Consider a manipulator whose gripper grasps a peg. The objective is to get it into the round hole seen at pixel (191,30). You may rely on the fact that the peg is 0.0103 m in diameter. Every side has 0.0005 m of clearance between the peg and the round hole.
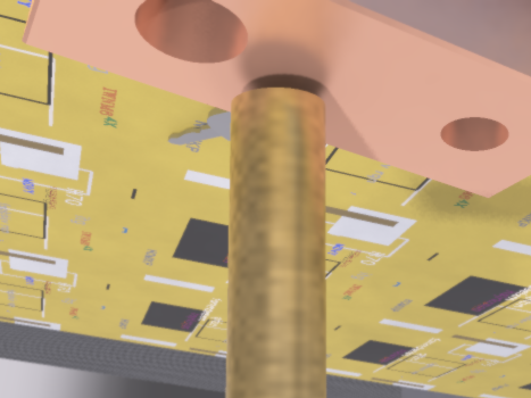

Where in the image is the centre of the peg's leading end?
(278, 105)
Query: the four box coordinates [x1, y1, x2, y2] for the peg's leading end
[231, 87, 325, 122]
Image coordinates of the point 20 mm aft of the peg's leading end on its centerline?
(277, 287)
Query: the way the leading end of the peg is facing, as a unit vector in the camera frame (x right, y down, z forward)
[-0.01, -0.98, 0.17]
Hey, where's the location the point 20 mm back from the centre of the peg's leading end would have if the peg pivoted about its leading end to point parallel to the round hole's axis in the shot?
(256, 278)
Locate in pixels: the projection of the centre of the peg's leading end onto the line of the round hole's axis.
(188, 49)
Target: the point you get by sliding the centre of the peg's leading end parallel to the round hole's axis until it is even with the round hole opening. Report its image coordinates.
(280, 88)
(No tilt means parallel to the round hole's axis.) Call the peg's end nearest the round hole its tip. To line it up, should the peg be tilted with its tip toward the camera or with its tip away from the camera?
Tilt it 9° with its tip away from the camera.
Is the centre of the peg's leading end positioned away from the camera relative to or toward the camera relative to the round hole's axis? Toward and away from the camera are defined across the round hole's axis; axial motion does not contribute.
away
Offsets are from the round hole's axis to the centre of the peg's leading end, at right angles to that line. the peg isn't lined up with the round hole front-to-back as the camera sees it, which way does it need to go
forward, toward the camera
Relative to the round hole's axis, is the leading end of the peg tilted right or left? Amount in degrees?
left, 7°
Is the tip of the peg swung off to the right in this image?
No.
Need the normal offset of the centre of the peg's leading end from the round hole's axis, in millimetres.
13 mm
